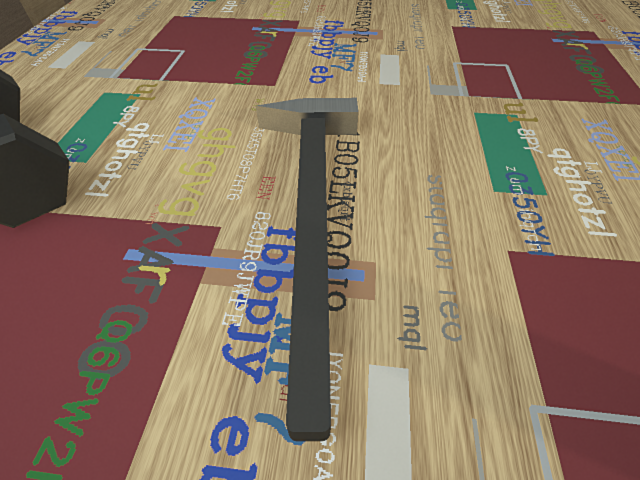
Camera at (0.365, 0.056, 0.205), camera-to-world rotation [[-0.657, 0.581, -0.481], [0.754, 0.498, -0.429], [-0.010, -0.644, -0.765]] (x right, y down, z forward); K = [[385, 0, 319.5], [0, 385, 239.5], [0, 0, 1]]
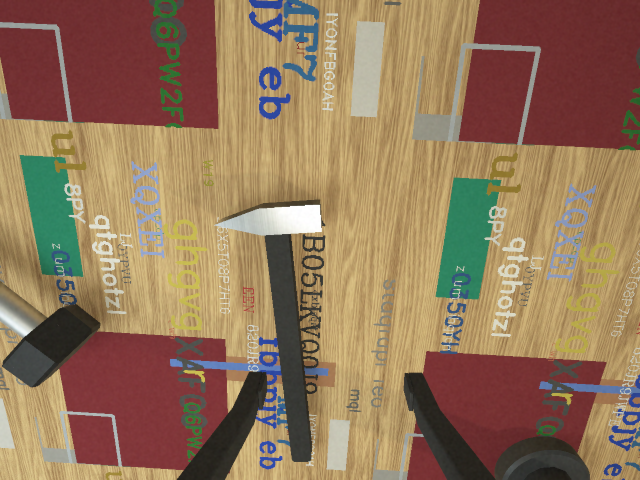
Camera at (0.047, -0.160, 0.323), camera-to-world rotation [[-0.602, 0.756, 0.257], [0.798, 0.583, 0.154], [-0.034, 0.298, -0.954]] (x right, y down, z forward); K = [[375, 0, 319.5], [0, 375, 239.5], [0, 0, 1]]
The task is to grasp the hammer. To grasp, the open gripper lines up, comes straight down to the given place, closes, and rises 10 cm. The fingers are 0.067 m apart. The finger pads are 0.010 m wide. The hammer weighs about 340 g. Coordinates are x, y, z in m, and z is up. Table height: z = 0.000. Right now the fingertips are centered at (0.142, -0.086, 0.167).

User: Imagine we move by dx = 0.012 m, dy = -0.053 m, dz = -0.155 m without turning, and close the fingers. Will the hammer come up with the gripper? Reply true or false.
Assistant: true

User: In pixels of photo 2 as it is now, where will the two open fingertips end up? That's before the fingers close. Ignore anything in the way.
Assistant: (239, 242) and (316, 241)

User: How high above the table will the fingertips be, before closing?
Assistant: 0.013 m
